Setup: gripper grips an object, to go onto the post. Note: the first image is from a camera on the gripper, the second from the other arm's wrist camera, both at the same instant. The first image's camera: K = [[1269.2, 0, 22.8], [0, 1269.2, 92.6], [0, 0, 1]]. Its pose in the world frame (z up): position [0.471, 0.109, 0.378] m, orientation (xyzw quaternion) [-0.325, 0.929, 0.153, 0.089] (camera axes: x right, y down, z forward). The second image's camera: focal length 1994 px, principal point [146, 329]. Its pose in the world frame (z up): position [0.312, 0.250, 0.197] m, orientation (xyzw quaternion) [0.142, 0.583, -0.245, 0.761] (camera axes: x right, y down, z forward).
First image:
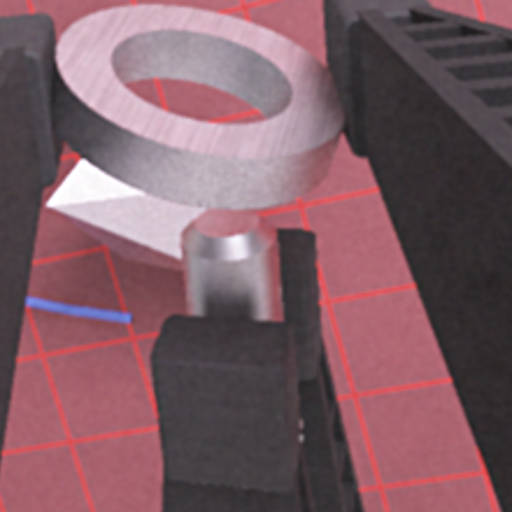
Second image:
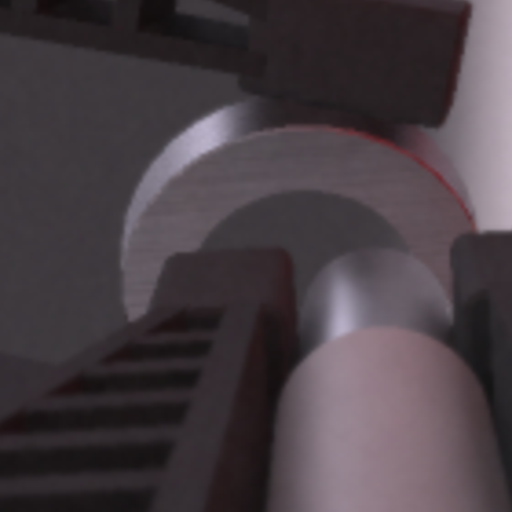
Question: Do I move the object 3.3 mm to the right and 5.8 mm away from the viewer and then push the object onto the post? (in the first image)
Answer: No. Tilt the object's tail end 17° to the left and 7° away from the viewer, pivoting on its leading end. Then make that move, and guide it straight on.
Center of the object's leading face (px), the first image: [189, 124]
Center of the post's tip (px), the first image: [226, 221]
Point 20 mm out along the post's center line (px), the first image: [212, 76]
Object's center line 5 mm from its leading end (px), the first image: [198, 88]
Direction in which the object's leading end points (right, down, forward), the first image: [-0.14, 0.85, 0.51]
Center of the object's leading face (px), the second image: [302, 289]
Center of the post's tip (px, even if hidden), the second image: [374, 312]
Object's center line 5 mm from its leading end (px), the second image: [300, 261]
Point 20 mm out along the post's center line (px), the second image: [371, 257]
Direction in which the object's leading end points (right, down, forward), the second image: [-0.02, 0.55, -0.84]
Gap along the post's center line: 16.7 mm
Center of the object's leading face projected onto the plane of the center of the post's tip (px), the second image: [298, 339]
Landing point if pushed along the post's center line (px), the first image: [201, 247]
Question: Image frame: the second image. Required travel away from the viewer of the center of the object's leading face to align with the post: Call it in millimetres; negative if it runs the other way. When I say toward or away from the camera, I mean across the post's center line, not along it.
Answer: -2.3
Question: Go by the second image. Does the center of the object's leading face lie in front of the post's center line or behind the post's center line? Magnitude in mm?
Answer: 2.3 mm behind
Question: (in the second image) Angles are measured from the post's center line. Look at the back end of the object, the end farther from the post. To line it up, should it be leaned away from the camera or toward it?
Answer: Away
